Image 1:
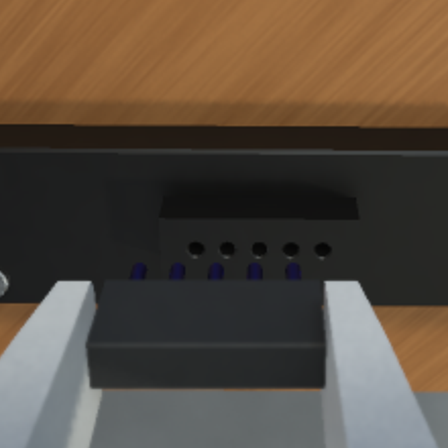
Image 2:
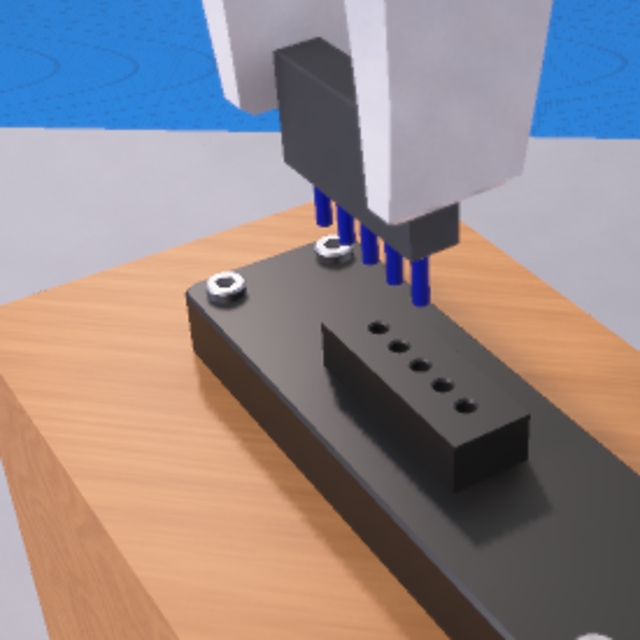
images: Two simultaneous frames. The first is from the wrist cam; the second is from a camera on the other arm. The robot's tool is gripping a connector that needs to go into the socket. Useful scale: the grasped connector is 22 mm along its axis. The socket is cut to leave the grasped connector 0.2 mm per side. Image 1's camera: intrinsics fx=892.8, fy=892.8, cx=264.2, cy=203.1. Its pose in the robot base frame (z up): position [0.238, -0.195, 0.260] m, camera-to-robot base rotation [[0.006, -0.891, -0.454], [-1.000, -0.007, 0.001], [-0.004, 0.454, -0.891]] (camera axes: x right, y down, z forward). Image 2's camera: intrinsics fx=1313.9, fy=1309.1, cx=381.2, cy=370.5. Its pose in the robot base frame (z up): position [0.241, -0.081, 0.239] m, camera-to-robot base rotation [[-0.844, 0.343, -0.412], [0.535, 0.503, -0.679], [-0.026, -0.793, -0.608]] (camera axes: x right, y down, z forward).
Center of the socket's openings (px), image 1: (259, 250)
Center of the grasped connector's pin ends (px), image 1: (216, 269)
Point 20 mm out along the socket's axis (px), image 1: (257, 321)
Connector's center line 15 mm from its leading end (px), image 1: (210, 333)
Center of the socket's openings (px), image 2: (420, 365)
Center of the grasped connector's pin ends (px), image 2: (370, 260)
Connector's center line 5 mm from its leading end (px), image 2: (368, 222)
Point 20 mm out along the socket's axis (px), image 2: (419, 233)
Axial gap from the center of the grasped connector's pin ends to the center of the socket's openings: 22.8 mm
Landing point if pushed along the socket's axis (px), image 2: (376, 415)
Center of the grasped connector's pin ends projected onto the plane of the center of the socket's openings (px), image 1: (224, 193)
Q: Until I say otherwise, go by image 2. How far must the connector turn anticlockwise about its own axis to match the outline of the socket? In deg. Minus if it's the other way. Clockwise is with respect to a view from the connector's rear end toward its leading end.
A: 0
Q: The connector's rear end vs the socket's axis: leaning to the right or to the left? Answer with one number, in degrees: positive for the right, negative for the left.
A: -1
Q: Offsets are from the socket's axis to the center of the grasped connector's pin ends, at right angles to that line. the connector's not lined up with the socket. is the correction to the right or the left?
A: to the right
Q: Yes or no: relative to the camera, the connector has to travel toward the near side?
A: No
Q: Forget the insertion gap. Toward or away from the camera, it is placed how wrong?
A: Too much toward the camera
